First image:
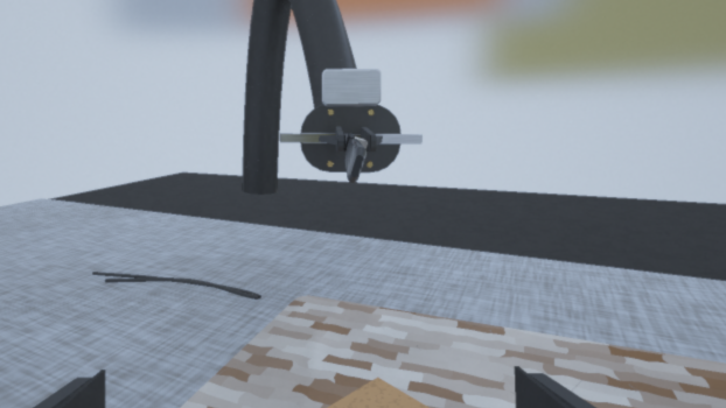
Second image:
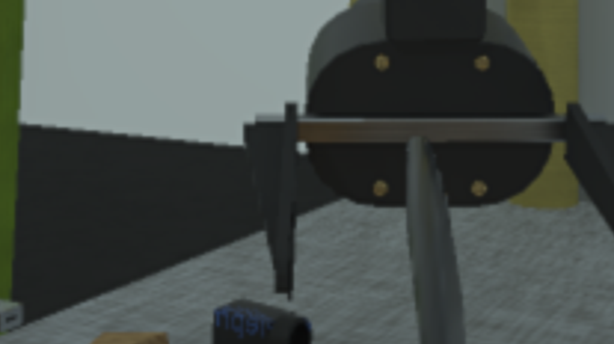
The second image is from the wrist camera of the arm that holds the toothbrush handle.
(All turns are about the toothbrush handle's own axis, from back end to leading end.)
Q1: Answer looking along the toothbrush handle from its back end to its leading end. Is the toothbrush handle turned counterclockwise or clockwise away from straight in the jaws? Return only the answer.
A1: counterclockwise
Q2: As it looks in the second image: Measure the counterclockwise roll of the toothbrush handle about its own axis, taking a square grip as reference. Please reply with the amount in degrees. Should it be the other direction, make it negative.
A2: 16
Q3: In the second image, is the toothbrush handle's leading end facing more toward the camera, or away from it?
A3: away
